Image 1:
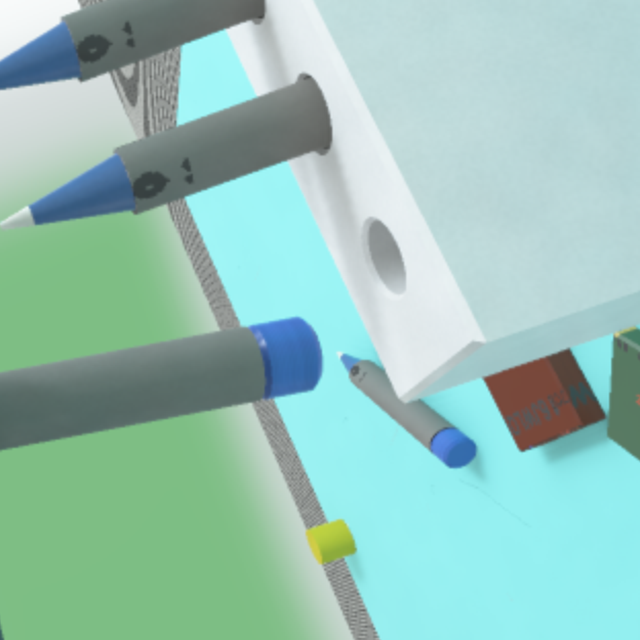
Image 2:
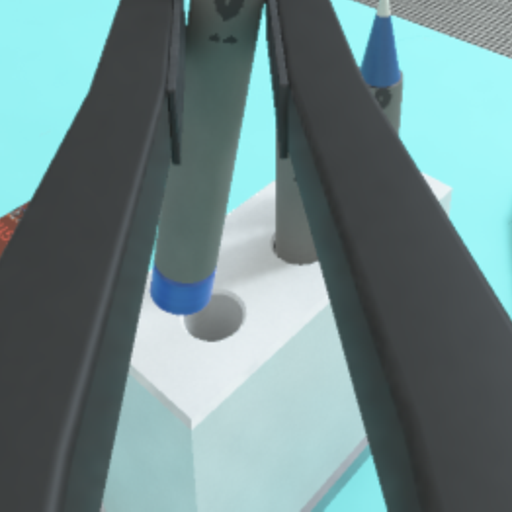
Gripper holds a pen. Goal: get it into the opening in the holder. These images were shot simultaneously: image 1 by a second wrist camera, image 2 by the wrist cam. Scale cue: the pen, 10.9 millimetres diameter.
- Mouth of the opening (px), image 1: x=383, y=259
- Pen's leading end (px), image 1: x=309, y=352
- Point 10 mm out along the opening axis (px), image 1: x=317, y=281
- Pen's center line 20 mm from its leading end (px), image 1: x=171, y=378
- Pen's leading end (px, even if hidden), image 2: x=180, y=294
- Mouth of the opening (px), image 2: x=213, y=314
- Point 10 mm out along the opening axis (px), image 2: x=211, y=277
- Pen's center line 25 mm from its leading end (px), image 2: x=197, y=184
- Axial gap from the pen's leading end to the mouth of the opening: 16 mm
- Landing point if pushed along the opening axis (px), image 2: x=185, y=358
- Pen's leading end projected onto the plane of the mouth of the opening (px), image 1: x=421, y=314
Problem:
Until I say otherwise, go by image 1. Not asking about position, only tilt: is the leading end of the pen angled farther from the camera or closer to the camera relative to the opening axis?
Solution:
Farther
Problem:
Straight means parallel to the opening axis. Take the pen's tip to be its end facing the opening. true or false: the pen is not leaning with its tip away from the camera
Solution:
false
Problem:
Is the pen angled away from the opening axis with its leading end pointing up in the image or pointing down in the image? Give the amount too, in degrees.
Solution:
8° down
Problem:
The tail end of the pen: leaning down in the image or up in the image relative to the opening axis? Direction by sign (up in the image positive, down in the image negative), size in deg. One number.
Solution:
8
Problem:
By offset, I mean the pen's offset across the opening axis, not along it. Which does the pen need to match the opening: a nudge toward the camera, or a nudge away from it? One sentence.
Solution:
It needs a nudge away from the camera.
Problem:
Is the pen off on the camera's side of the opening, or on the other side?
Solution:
the camera's side
